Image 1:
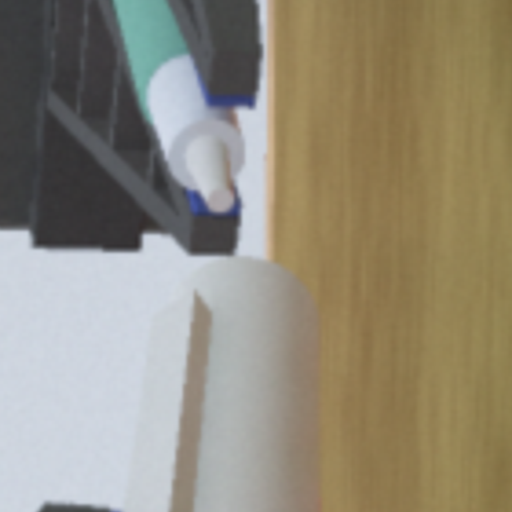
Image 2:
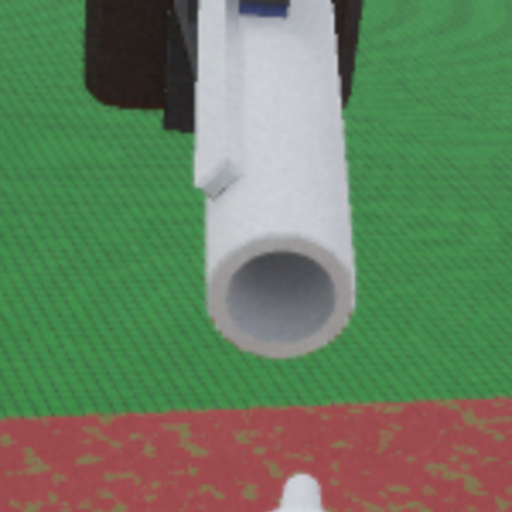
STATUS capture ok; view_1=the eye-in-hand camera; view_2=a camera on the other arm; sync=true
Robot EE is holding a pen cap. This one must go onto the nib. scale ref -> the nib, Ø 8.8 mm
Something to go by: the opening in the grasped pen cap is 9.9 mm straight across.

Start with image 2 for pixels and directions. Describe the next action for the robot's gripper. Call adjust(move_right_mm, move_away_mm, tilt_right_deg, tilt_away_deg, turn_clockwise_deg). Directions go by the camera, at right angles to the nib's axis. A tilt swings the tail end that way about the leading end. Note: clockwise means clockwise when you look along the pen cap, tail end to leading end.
adjust(2.9, 2.8, 4, 11, 0)
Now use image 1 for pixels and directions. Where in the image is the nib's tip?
(220, 200)
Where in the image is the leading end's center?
(241, 328)
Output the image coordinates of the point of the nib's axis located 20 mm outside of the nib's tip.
(250, 300)
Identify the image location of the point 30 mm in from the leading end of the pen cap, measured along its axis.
(229, 500)
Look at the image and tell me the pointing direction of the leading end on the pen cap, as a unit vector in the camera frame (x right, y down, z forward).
[0.08, -0.54, 0.84]
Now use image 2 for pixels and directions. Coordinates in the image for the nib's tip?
(302, 489)
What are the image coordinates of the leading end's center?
(280, 298)
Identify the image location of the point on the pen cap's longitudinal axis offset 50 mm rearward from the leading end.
(272, 36)
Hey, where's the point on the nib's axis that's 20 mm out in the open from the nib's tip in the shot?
(308, 379)
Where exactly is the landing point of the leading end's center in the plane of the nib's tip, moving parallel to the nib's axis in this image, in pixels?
(266, 454)
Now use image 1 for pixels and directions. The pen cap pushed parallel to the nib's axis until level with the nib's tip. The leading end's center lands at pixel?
(195, 170)
